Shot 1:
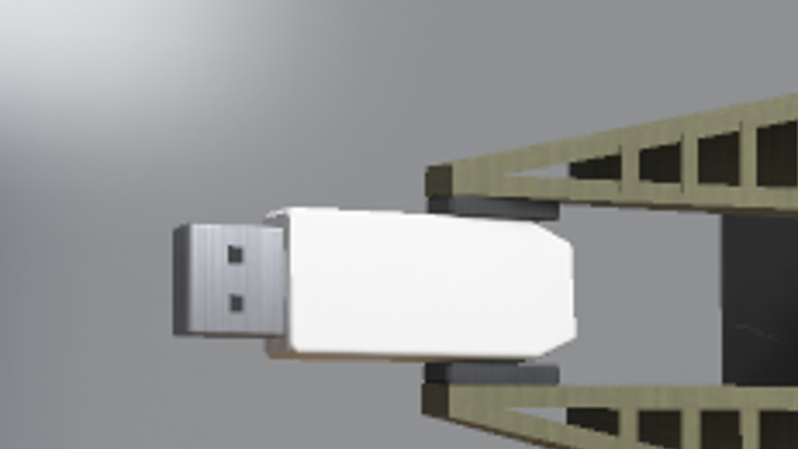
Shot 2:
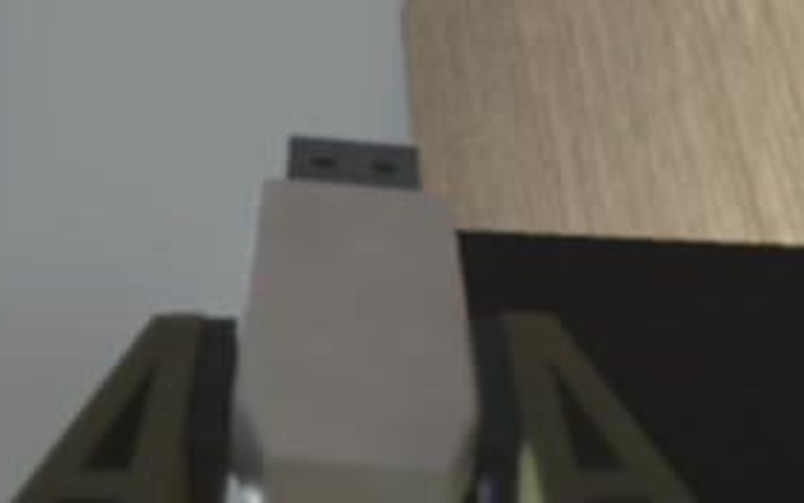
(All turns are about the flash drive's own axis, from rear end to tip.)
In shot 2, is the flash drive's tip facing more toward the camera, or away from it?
away
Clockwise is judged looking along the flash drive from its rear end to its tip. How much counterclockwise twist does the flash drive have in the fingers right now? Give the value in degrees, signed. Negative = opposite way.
-5.8
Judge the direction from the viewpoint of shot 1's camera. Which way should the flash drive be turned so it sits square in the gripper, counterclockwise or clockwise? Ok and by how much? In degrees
clockwise, 5.8°
